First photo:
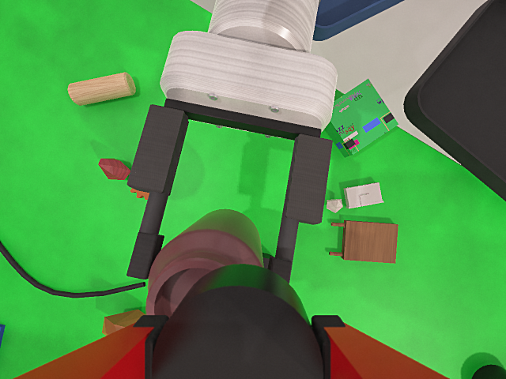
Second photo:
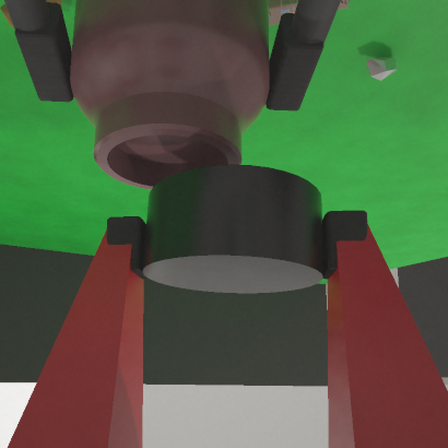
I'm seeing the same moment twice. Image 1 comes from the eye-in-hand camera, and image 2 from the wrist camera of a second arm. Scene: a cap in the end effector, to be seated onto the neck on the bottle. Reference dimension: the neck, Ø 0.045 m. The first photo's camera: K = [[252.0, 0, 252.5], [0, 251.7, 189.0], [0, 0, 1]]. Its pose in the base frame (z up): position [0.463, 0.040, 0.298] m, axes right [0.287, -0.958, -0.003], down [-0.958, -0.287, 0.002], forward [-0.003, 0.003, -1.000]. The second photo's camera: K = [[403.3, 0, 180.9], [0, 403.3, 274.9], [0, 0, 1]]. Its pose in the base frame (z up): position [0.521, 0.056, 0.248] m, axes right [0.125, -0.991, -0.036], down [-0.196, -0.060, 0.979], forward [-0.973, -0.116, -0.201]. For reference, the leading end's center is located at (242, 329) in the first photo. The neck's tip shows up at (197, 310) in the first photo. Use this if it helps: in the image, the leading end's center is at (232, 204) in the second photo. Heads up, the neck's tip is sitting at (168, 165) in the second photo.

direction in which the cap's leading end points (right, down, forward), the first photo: [0.03, 0.01, 1.00]
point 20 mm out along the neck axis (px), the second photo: (165, 228)
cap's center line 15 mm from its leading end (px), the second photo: (231, 253)
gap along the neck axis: 13.0 mm
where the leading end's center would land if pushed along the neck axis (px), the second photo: (232, 162)
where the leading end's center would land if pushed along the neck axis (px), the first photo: (243, 311)

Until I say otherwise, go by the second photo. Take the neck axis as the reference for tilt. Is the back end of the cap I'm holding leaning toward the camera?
Yes.

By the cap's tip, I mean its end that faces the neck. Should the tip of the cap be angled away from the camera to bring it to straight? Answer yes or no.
no

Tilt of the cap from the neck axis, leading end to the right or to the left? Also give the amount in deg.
right, 2°

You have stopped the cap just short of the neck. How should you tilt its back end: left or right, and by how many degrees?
Right, 2°

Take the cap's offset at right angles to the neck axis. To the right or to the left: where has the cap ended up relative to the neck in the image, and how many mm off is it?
To the right, 19.7 mm

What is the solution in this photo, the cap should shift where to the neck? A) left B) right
A

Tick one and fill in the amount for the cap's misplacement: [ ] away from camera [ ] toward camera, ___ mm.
Toward camera, 2.1 mm

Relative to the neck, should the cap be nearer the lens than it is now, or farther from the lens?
Farther
